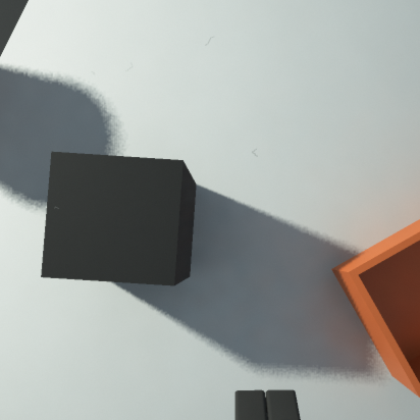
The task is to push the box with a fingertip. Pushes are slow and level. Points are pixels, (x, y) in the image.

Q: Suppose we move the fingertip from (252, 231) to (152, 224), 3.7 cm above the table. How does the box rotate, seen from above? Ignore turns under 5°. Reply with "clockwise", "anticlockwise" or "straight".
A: straight
